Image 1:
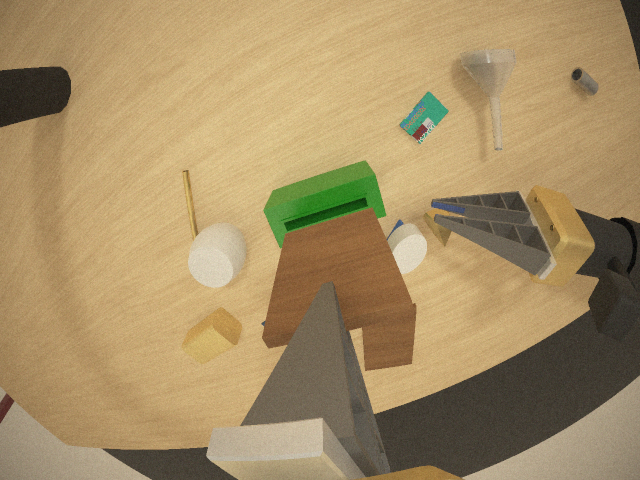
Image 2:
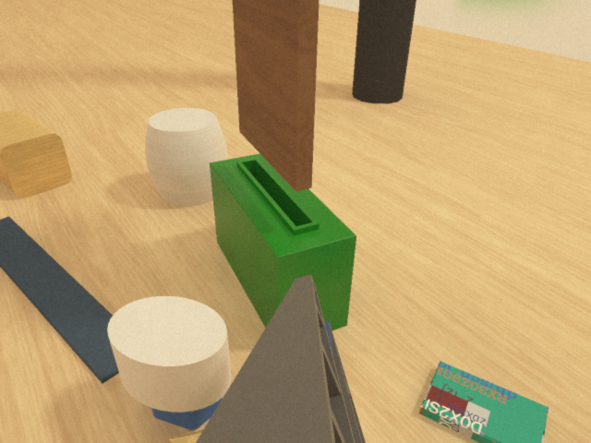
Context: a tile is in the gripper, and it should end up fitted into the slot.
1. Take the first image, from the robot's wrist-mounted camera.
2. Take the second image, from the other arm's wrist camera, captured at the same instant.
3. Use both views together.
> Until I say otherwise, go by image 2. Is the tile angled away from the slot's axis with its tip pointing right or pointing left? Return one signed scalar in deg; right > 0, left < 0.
0
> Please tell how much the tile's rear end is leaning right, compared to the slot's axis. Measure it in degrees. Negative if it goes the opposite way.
0
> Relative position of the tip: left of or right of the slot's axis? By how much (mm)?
left, 0.5 mm
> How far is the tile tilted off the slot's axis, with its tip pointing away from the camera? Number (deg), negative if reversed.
0
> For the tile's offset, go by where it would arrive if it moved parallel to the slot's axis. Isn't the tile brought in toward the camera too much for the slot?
Yes
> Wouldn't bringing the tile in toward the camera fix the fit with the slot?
No
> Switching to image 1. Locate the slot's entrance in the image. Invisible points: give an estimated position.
(325, 214)
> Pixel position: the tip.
(329, 224)
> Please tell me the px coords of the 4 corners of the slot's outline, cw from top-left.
(283, 222), (365, 197), (368, 206), (287, 231)
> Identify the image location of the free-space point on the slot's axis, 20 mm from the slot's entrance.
(326, 226)
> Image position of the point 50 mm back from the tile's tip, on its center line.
(332, 264)
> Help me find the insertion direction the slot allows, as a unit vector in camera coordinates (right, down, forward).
[0.00, -0.45, 0.89]
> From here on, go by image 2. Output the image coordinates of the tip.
(271, 157)
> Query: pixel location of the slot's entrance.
(273, 189)
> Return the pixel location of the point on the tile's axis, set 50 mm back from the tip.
(269, 25)
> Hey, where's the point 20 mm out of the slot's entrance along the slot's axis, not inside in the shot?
(272, 145)
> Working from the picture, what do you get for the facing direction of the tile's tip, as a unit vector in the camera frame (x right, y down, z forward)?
[-0.01, 0.84, 0.55]
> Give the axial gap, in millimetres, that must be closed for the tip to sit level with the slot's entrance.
16.2 mm
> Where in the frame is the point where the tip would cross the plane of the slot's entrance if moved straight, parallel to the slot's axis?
(272, 191)
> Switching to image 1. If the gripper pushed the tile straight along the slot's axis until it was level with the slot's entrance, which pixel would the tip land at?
(328, 215)
